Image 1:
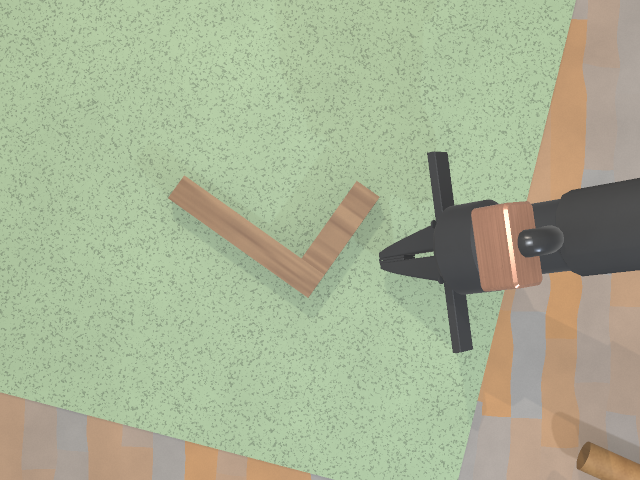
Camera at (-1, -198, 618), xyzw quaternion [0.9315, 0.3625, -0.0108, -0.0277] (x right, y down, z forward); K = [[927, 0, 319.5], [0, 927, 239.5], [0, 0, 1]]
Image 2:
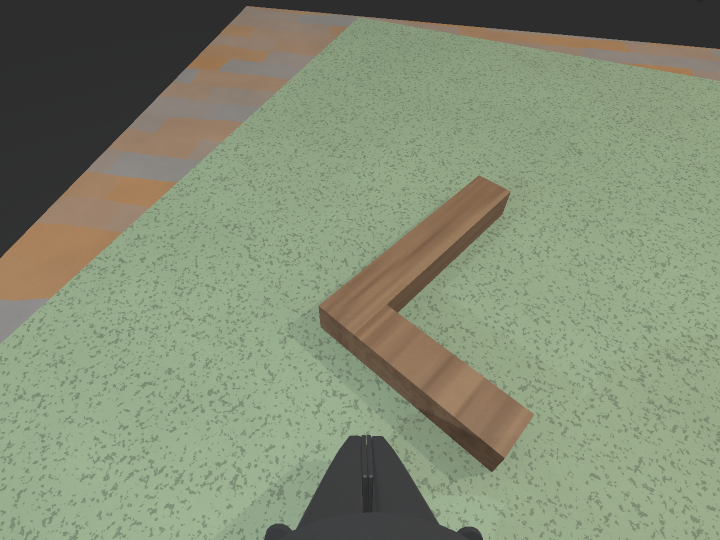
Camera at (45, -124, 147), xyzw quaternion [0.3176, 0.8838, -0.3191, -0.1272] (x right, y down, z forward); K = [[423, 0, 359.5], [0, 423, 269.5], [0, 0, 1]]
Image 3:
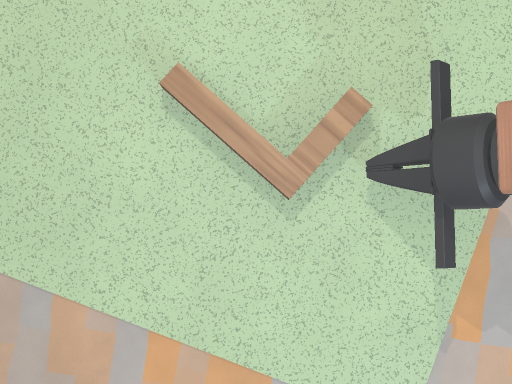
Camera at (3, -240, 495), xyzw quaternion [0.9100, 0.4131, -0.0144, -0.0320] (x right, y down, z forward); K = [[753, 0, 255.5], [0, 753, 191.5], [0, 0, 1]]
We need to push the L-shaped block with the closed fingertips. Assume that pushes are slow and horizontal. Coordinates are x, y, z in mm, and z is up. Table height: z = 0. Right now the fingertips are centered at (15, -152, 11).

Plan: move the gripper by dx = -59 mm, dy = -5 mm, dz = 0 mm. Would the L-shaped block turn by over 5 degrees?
Yes.
